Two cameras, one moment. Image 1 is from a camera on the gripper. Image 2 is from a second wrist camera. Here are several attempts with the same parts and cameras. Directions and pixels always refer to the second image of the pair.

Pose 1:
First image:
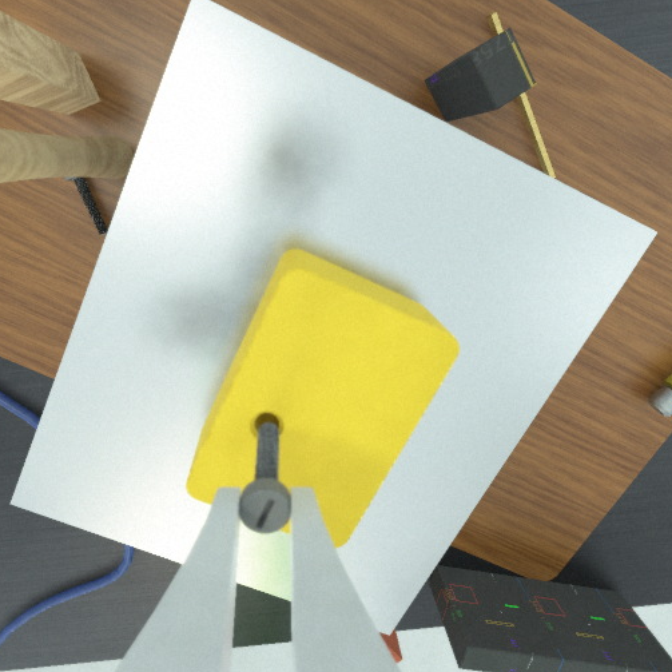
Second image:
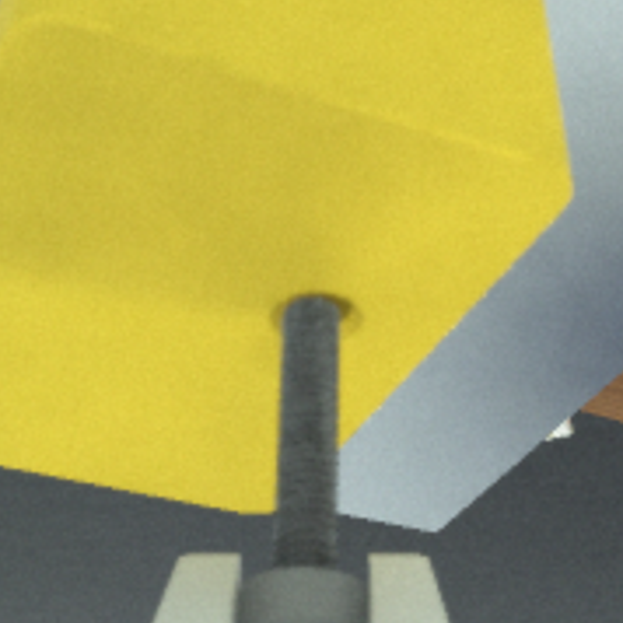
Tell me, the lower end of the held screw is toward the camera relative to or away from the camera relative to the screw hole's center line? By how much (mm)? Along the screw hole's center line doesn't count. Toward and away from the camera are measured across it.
toward, 1.5 mm
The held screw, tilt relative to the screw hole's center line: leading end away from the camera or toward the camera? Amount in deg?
0°
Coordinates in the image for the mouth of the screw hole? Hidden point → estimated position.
(316, 319)
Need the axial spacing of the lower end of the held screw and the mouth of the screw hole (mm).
0.1 mm

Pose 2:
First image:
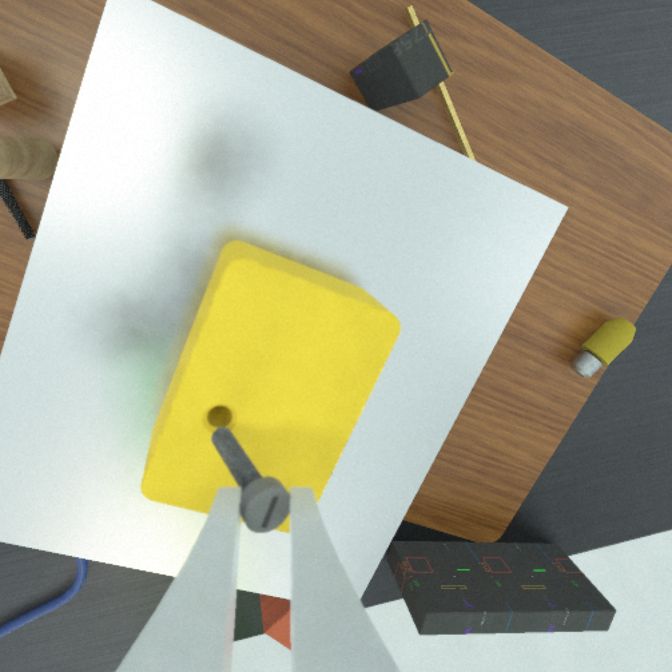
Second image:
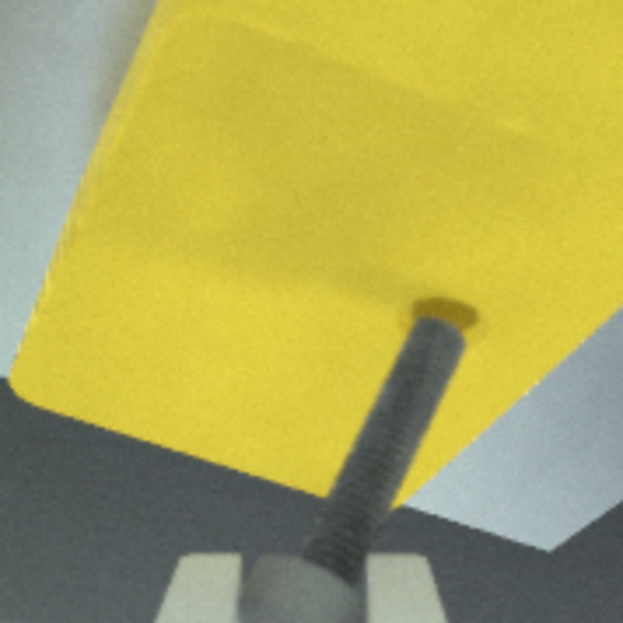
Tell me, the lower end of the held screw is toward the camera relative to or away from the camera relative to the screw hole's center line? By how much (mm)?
toward, 3.4 mm
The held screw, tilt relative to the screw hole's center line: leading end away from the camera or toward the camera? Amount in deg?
0°
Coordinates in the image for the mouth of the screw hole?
(443, 324)
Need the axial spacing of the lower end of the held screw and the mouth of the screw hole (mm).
3.4 mm

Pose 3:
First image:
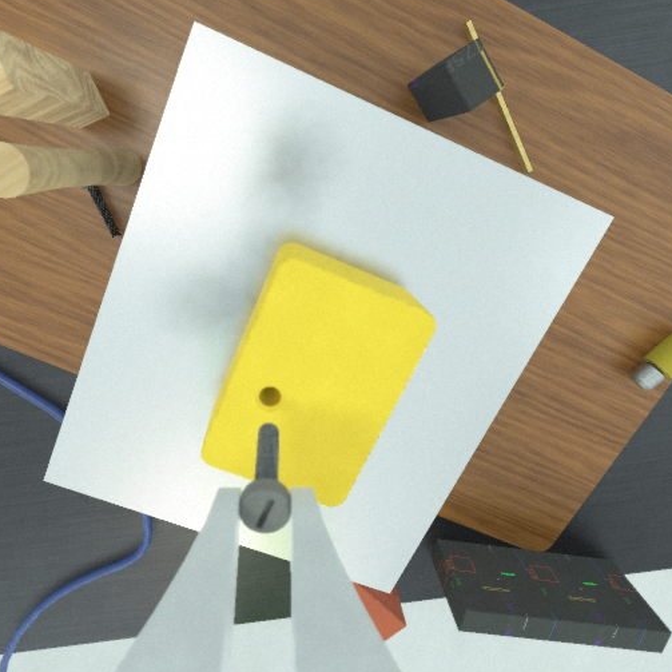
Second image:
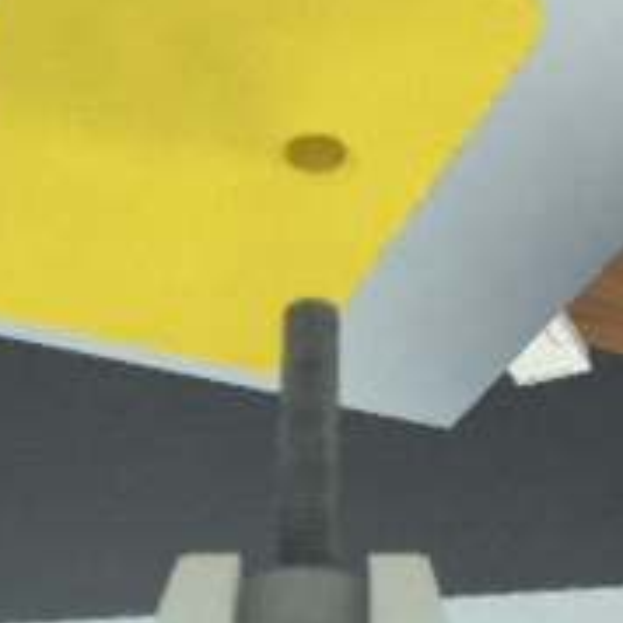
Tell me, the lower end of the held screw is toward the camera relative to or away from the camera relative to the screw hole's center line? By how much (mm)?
0.0 mm
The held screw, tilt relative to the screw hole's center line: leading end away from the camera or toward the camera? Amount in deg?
0°
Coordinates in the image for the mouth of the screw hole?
(315, 162)
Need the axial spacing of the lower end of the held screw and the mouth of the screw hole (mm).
20.0 mm

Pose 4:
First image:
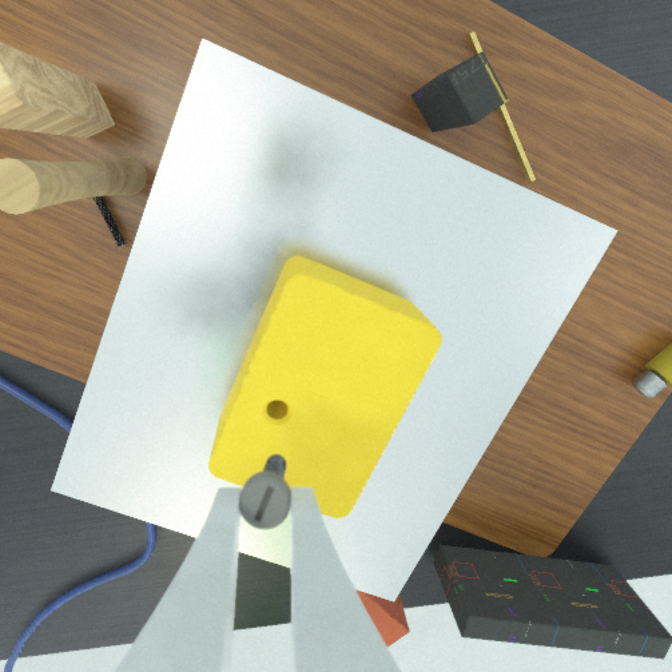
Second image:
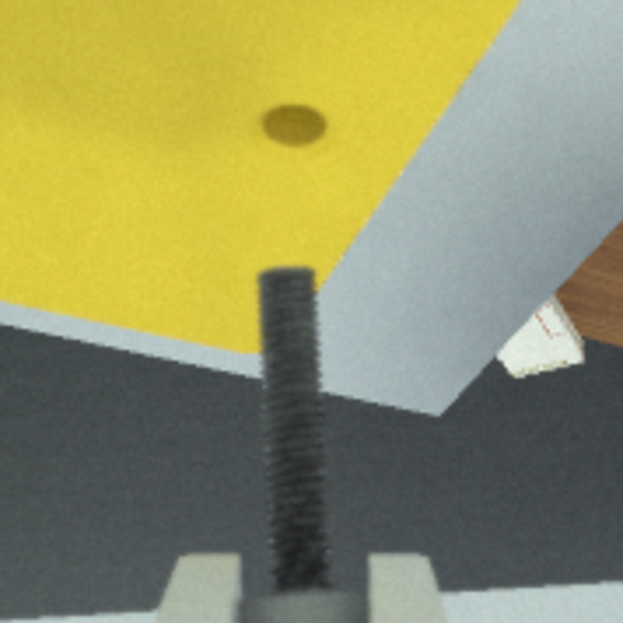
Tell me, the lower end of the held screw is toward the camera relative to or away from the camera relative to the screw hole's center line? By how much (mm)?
toward, 4.7 mm
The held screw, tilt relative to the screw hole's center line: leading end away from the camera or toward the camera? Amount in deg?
toward, 20°
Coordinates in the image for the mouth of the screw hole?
(294, 134)
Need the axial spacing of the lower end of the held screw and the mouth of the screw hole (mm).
21.9 mm
